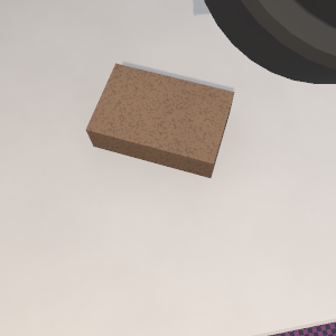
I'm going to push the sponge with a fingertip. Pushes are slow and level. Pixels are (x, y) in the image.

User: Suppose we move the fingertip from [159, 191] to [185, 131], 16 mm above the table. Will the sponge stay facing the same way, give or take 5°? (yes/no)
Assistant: no
